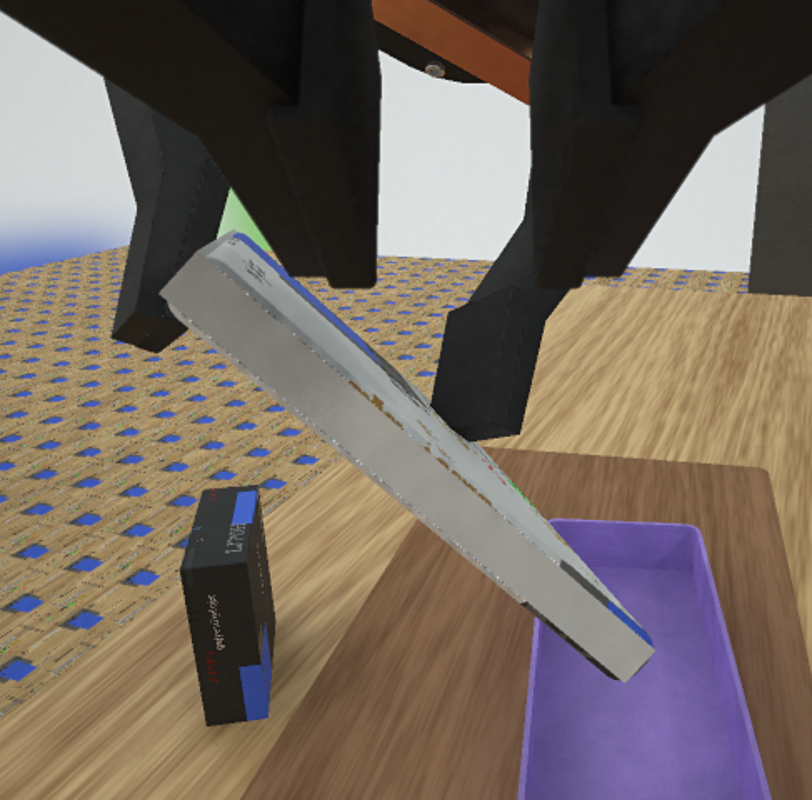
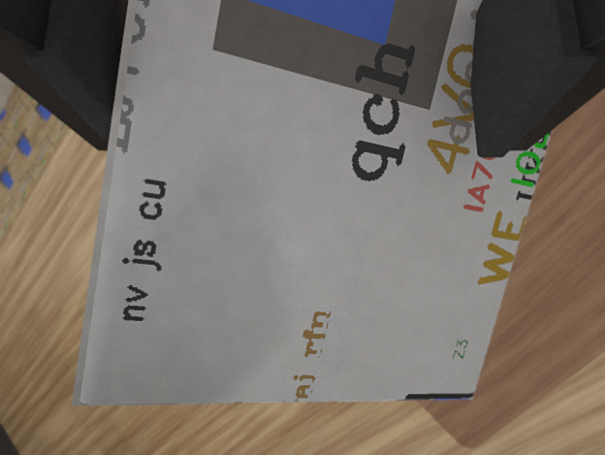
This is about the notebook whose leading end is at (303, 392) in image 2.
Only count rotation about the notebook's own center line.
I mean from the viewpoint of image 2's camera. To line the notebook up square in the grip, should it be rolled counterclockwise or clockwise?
Clockwise
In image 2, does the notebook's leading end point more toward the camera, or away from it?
Away
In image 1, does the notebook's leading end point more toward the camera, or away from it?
Toward
